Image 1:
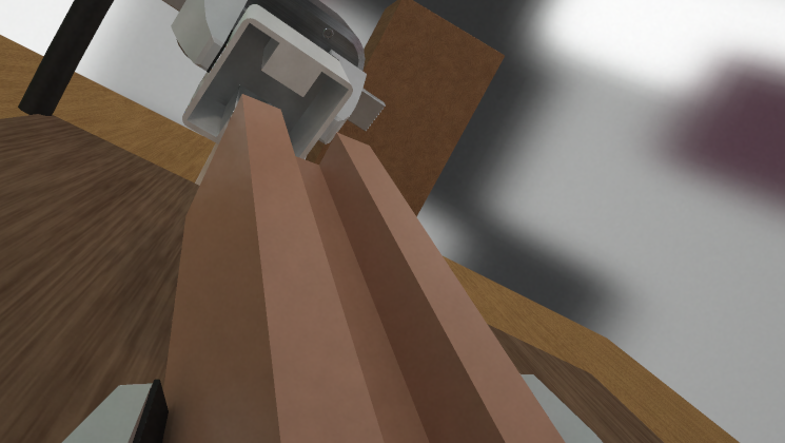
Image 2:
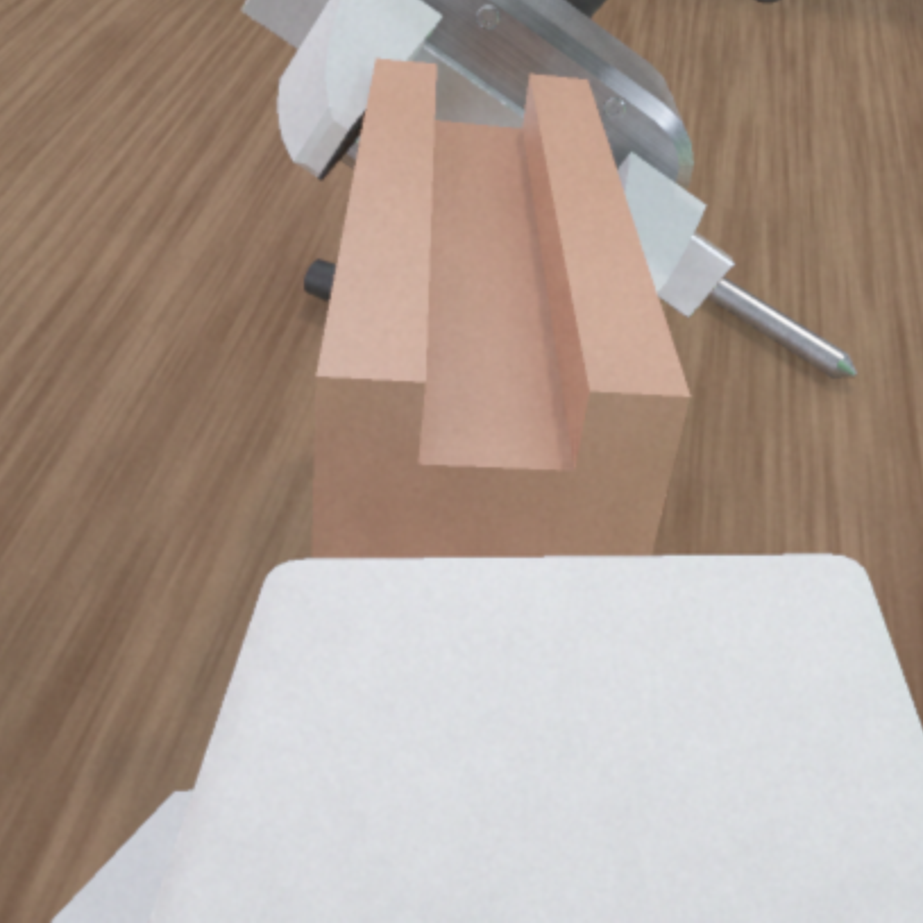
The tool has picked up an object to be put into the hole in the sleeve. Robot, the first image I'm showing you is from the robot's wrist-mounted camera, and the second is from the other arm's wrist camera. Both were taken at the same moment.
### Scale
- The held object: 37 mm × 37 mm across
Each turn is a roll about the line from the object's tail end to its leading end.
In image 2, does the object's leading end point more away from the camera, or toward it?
toward
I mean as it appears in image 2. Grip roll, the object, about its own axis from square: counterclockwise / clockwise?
counterclockwise
